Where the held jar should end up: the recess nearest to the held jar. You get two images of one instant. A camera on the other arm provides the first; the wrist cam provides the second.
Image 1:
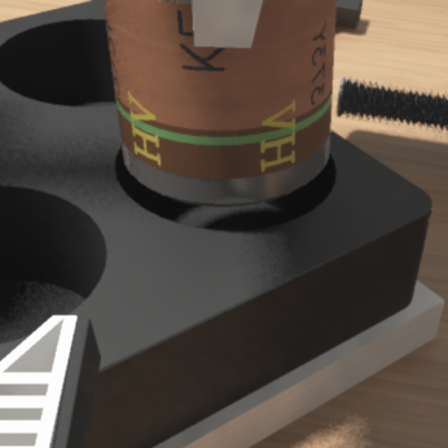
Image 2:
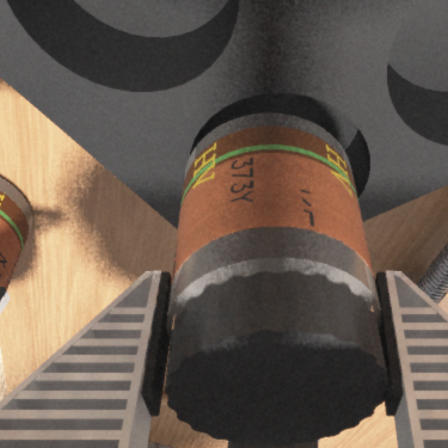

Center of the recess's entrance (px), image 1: (226, 164)
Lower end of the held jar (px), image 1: (227, 156)
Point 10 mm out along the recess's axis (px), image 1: (227, 121)
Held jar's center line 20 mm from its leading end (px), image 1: (223, 61)
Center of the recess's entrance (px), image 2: (279, 171)
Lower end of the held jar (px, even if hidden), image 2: (268, 181)
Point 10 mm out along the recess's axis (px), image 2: (279, 199)
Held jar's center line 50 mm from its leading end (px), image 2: (275, 349)
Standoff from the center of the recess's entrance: 3.6 mm
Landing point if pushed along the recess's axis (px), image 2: (268, 171)
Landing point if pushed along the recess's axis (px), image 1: (226, 171)
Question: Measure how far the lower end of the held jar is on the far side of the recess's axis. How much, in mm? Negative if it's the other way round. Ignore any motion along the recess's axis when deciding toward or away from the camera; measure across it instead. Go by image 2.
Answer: 0.0
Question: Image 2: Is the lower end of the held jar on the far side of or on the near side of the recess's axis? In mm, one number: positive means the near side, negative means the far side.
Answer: 0.0
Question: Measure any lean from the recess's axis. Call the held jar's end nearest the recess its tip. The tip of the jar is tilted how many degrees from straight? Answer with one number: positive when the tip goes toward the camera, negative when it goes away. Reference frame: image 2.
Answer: -3.3°
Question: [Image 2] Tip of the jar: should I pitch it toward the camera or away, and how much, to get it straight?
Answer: Toward, 3.3°
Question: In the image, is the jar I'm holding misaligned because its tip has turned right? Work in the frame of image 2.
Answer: No
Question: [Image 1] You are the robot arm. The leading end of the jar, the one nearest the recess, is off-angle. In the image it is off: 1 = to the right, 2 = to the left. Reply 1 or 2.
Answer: 1
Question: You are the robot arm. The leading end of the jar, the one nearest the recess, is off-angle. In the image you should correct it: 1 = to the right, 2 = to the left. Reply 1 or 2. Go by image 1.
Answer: 2
